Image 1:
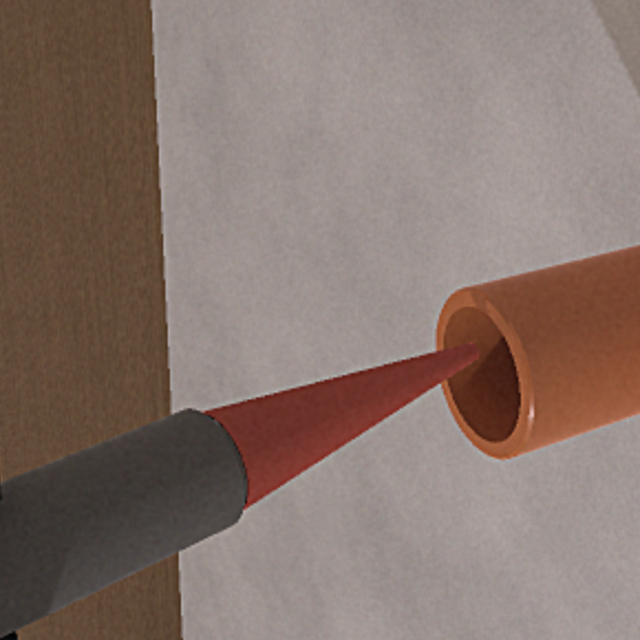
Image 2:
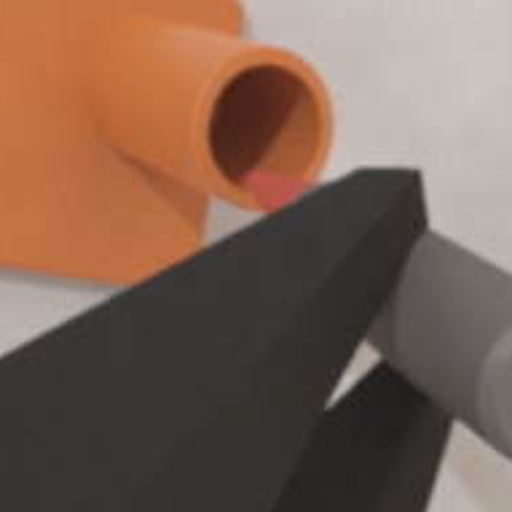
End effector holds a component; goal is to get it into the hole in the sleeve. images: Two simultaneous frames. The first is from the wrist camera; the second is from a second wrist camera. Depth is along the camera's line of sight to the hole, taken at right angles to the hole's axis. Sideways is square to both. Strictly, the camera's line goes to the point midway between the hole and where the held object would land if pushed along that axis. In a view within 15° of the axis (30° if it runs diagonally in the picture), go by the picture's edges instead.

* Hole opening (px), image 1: (480, 374)
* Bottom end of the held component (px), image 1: (473, 351)
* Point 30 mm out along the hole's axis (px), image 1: (255, 440)
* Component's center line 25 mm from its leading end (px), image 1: (304, 425)
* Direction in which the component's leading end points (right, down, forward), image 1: [0.63, -0.25, 0.74]
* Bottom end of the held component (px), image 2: (254, 178)
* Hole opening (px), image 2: (265, 129)
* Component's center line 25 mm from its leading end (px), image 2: (303, 216)
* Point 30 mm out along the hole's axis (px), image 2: (371, 166)
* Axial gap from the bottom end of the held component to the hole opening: 4 mm
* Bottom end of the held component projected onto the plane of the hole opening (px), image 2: (243, 174)
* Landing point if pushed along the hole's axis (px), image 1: (497, 344)

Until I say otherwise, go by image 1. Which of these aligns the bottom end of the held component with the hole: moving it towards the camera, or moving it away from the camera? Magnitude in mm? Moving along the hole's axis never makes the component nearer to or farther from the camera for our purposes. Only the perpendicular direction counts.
6 mm away

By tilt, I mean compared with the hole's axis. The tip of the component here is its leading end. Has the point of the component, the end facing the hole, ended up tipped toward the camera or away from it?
Away from it

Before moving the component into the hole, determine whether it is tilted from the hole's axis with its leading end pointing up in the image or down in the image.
Up

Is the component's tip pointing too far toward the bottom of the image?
No
